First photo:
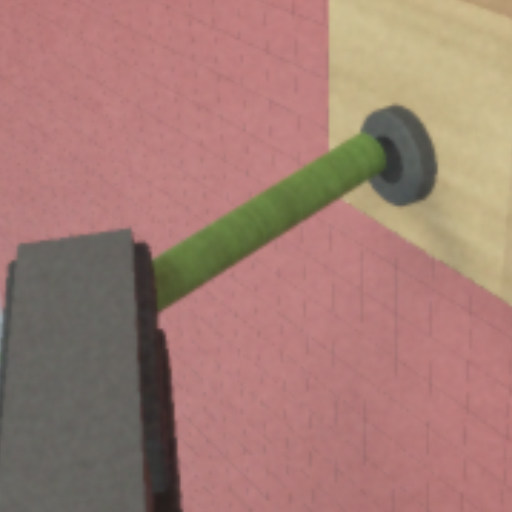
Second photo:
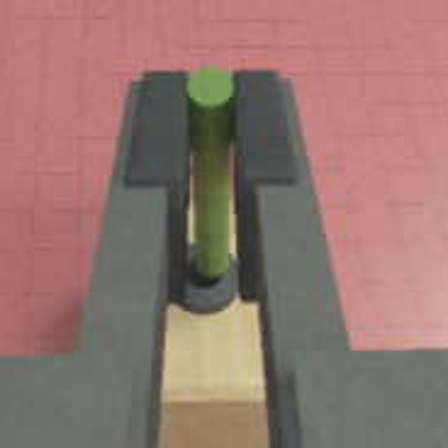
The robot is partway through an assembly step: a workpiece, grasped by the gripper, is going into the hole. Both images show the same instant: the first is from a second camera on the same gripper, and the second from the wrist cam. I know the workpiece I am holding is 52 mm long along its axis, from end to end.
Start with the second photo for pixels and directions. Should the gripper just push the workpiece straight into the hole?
Not yet. Tilt the workpiece's back end 4 degrees right and 12 degrees away from the camera, pivoting on its tip. Move the workpiece 1.1 mm left and 0.9 mm towards the camera. Then guide it straight in.
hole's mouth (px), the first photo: (386, 159)
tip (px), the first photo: (368, 153)
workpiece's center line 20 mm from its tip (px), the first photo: (244, 230)
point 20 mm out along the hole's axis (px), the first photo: (242, 208)
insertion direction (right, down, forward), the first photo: [0.89, -0.32, 0.31]
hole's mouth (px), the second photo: (203, 272)
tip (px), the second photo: (212, 260)
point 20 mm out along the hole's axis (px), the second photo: (214, 194)
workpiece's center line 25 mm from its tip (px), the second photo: (211, 189)
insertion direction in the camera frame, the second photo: [-0.10, 0.75, 0.66]
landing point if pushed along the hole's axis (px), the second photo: (210, 268)
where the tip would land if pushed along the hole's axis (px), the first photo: (383, 148)
